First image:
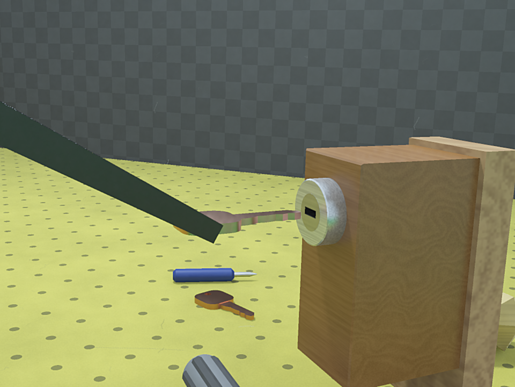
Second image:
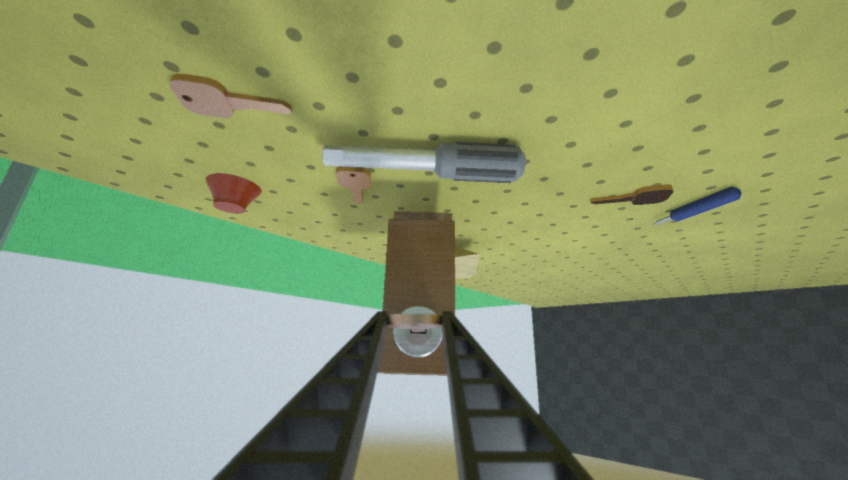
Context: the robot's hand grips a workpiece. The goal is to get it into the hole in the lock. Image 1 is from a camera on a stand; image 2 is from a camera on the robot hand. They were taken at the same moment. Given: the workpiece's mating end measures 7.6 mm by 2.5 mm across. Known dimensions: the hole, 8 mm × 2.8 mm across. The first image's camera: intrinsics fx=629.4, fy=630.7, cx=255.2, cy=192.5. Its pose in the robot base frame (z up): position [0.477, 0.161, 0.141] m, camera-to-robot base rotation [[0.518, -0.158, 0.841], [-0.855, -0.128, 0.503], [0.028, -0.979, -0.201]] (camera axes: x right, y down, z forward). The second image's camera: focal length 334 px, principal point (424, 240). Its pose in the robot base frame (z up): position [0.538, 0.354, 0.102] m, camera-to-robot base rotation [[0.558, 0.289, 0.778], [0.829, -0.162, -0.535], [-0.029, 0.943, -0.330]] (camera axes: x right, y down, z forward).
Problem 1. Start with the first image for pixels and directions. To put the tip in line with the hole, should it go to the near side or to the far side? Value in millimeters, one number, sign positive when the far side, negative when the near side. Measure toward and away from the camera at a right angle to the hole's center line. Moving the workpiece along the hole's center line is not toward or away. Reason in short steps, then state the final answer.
Tip at (299, 214), hole at (310, 212)
Gap along the axis ≈ 4.8 mm
Pushed straight in, it lands at (311, 213)
Its miss has a component of 0.7 px to the near side
Scale that way ≈ 1.38 px/mm
Offset = 0.7 / 1.38 = 0.5 mm
Final answer: 0.5
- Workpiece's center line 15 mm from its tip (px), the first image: (261, 218)
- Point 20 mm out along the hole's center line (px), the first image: (259, 216)
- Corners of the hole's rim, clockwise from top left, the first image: (305, 206), (316, 211), (315, 218), (304, 213)
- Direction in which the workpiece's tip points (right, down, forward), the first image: [0.91, -0.06, 0.42]
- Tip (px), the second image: (416, 329)
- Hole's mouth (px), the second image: (418, 330)
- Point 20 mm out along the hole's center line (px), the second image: (417, 327)
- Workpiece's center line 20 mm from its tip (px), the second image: (415, 325)
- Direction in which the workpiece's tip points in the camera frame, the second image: [0.00, 0.33, 0.94]
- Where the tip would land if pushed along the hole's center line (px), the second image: (416, 329)
